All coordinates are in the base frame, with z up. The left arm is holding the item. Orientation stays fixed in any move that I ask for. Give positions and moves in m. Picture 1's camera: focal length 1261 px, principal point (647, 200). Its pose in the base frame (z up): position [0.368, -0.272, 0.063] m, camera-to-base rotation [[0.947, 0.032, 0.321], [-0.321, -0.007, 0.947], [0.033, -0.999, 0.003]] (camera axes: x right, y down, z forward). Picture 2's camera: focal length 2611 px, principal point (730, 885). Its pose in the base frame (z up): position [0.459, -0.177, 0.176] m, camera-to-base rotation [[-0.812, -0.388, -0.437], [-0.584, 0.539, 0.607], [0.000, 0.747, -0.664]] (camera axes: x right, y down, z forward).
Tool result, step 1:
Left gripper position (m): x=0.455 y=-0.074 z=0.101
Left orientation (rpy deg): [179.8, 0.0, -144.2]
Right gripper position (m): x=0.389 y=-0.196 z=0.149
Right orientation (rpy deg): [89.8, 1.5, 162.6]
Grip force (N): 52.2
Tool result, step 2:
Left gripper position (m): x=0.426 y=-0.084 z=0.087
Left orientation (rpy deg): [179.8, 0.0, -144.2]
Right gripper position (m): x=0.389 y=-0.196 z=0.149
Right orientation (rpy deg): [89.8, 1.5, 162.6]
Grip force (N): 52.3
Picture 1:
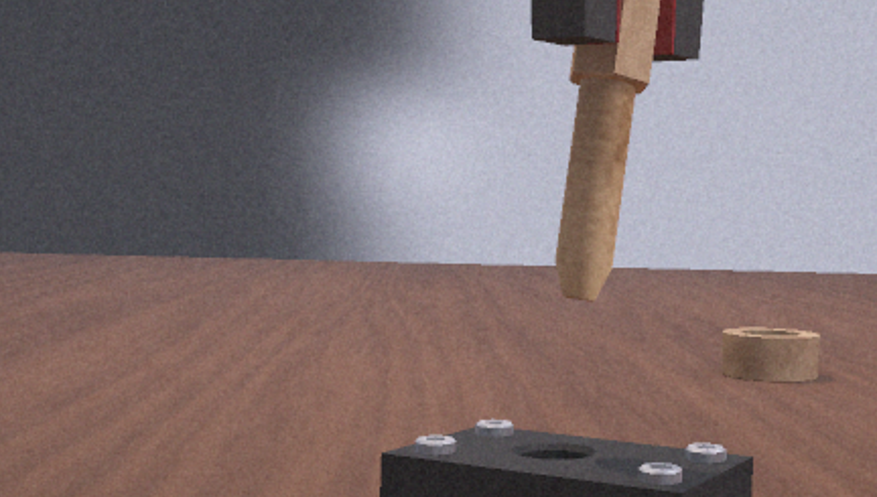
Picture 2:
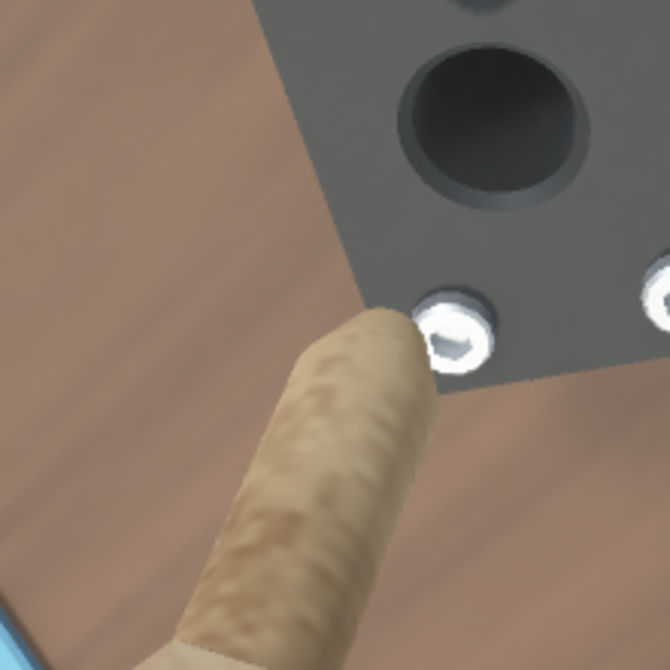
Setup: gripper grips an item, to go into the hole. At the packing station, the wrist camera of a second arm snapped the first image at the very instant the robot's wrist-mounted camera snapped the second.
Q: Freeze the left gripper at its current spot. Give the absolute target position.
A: x=0.426 y=-0.084 z=0.087
